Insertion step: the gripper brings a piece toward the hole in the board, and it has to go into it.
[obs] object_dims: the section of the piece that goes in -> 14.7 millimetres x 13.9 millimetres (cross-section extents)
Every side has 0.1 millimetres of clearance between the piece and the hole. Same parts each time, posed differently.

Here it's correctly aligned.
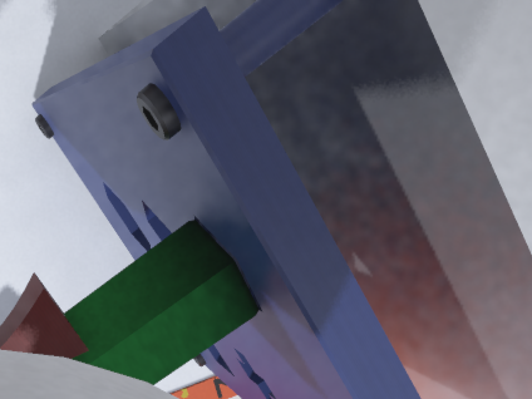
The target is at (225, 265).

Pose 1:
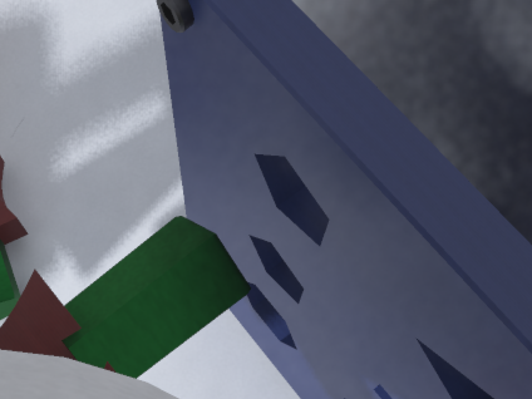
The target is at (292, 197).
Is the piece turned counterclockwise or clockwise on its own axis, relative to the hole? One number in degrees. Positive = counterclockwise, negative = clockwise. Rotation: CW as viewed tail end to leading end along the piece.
-15
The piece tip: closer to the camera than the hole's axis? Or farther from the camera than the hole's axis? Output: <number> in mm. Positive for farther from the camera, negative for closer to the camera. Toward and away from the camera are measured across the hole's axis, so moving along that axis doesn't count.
1.6

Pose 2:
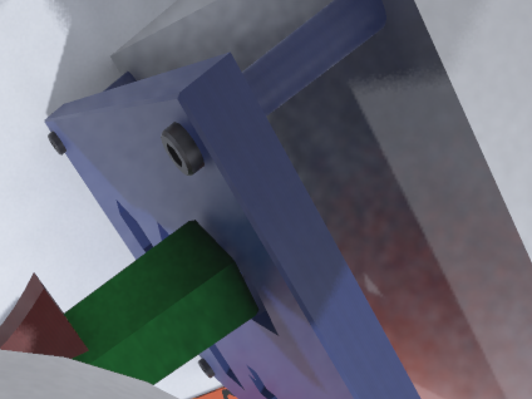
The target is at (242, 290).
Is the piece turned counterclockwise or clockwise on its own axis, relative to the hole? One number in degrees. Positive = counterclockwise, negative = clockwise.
0
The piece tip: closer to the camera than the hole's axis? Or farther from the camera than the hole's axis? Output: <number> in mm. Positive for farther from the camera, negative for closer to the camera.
-2.8

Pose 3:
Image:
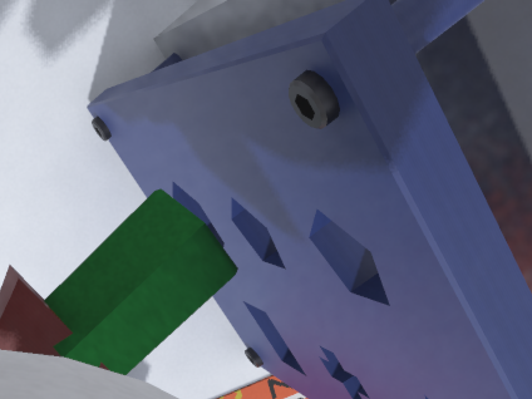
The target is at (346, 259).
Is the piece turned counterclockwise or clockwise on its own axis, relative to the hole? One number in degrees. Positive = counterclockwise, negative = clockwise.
0
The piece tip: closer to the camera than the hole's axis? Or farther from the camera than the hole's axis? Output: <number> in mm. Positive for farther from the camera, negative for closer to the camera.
-1.7
